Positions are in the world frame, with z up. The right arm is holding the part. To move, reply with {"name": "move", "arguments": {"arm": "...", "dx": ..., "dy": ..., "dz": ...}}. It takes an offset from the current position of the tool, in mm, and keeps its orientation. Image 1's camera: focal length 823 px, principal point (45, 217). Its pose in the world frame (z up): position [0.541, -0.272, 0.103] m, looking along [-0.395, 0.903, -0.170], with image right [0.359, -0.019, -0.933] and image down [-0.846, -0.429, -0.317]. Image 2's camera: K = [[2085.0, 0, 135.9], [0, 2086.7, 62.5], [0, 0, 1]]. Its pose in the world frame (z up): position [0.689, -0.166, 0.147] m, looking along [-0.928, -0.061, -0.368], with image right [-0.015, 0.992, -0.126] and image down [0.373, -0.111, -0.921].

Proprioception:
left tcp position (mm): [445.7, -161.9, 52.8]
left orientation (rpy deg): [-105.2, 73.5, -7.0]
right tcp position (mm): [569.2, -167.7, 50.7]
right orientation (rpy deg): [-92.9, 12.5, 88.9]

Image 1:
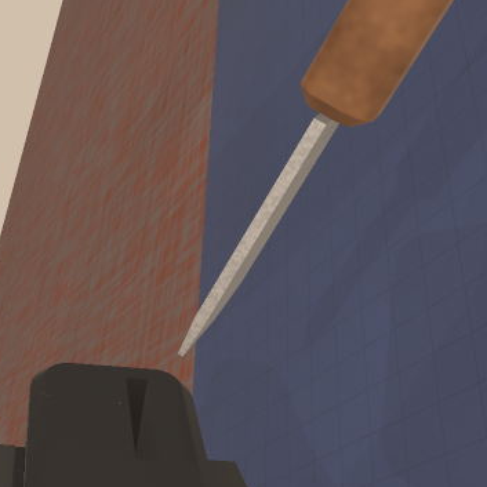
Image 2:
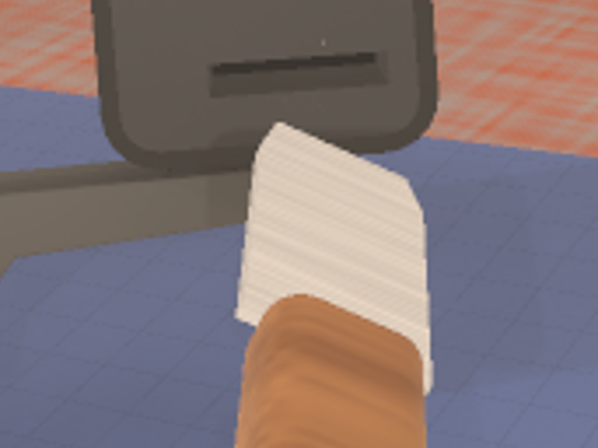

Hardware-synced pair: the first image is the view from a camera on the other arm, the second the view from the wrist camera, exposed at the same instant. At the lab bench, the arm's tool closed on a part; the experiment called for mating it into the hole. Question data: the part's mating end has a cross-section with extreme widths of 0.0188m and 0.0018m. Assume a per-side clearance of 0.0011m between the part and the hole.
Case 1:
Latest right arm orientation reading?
[-92.9, 12.5, 88.9]
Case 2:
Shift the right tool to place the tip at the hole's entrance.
{"name": "move", "arguments": {"arm": "right", "dx": -15.8, "dy": -3.4, "dz": 3.2}}
